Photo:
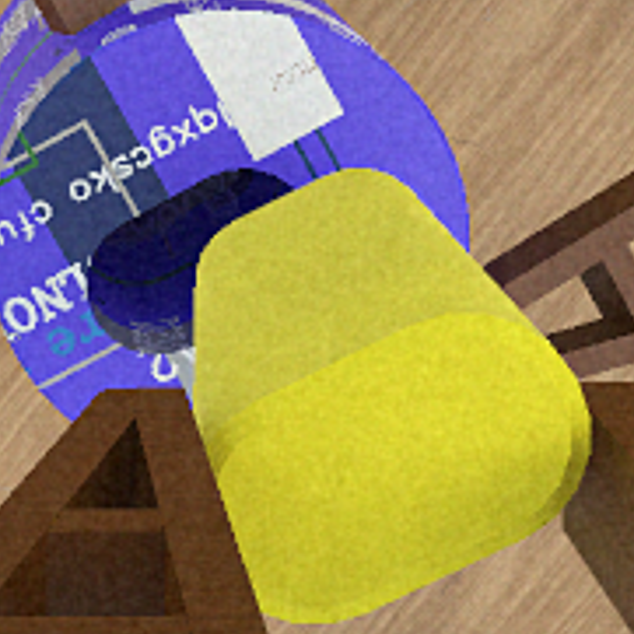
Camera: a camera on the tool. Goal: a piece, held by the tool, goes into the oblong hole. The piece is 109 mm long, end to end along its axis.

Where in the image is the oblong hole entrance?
(199, 262)
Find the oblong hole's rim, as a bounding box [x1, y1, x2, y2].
[85, 168, 314, 354]
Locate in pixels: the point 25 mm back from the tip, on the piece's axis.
(323, 292)
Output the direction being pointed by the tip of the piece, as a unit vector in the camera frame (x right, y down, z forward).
[0.16, -0.08, 0.98]
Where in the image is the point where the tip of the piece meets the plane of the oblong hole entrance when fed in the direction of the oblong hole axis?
(291, 225)
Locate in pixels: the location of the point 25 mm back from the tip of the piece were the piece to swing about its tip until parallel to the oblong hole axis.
(351, 327)
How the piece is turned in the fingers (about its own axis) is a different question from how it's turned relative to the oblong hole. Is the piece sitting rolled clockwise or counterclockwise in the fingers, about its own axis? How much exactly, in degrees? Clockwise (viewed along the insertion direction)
26.6° counterclockwise
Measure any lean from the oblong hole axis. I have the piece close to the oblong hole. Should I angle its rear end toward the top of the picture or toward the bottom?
Bottom
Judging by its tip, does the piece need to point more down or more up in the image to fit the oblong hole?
up
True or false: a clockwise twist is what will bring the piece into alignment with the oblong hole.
False
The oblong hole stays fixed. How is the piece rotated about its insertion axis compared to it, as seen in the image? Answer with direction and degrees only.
clockwise 1.6 degrees
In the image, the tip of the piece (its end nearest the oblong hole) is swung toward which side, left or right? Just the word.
right
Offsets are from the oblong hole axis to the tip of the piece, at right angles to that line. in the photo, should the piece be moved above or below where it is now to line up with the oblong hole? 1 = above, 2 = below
2
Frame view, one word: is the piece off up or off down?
up
